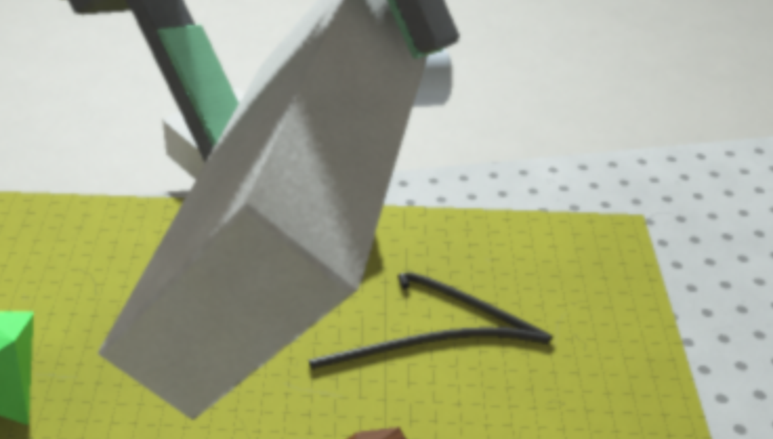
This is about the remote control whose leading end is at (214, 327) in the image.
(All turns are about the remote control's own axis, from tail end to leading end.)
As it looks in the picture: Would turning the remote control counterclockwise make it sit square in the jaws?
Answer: No

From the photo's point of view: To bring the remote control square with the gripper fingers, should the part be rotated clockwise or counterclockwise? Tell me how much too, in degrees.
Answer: 17° clockwise

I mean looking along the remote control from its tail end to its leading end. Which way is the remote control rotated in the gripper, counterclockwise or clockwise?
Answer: Clockwise
